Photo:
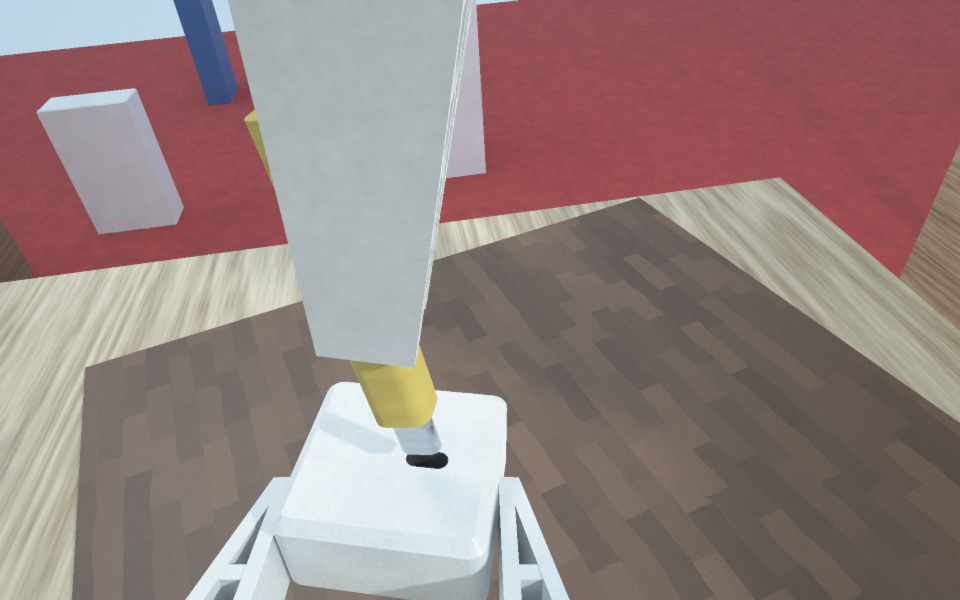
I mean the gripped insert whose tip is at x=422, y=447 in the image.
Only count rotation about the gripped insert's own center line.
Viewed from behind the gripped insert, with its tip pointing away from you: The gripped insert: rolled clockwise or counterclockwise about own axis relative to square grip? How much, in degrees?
Clockwise, 8 degrees
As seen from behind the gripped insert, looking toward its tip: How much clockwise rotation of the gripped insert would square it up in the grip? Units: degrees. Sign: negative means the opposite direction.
-8
